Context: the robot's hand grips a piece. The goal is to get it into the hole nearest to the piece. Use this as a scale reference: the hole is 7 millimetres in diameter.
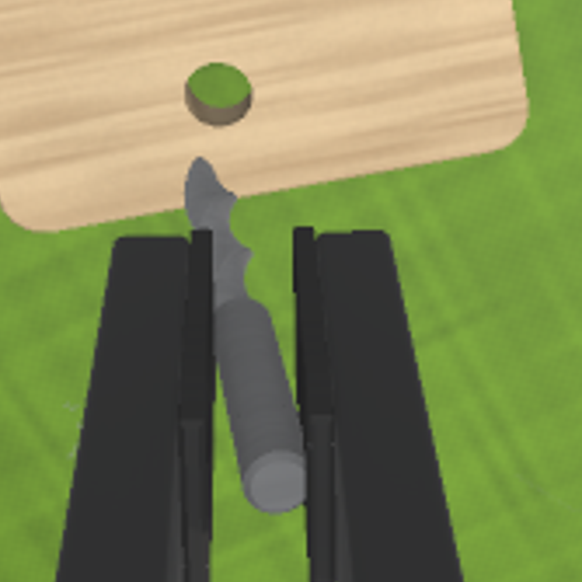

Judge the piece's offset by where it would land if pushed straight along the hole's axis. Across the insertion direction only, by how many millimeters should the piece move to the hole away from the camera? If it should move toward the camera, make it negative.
-3.9 mm

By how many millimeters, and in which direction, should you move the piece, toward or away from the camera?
3.9 mm toward the camera

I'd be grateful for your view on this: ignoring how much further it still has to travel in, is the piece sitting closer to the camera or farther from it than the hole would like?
farther

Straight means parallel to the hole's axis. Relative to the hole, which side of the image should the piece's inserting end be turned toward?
Right

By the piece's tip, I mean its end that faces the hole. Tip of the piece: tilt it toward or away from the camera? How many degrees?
Toward, 2°
